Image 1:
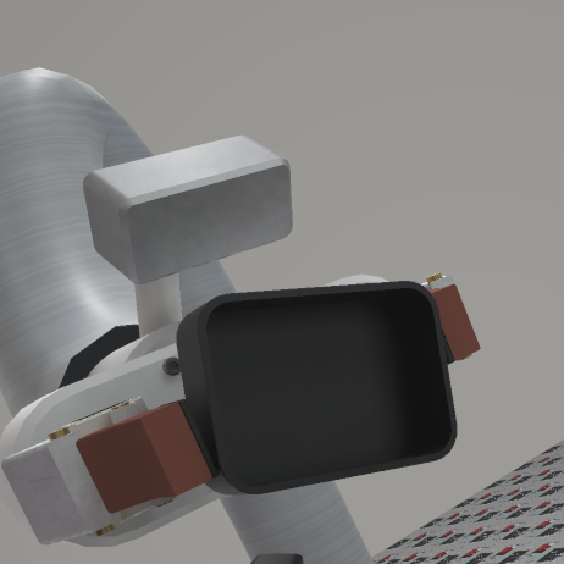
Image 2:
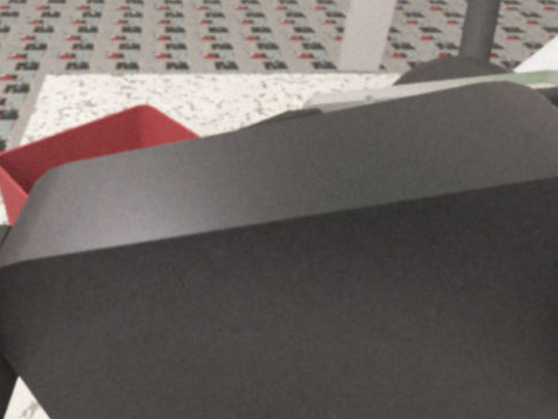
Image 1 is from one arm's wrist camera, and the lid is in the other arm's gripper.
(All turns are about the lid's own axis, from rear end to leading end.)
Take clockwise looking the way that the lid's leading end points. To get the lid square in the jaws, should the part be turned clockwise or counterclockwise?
Clockwise
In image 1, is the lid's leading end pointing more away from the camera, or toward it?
Toward
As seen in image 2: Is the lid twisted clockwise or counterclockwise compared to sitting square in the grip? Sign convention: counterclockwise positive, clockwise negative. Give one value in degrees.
16
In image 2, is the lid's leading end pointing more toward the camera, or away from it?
Away
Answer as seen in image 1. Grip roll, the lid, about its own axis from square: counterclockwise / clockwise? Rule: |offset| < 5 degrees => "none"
Clockwise
